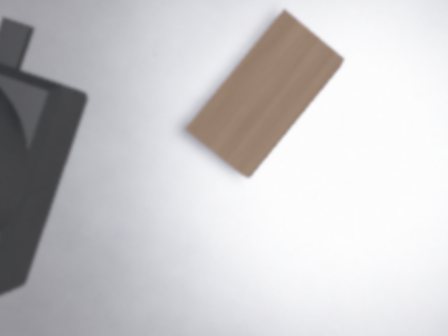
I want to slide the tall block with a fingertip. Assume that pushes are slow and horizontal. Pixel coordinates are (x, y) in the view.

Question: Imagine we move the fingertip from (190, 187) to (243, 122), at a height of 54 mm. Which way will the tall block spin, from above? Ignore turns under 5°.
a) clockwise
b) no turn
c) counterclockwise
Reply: b
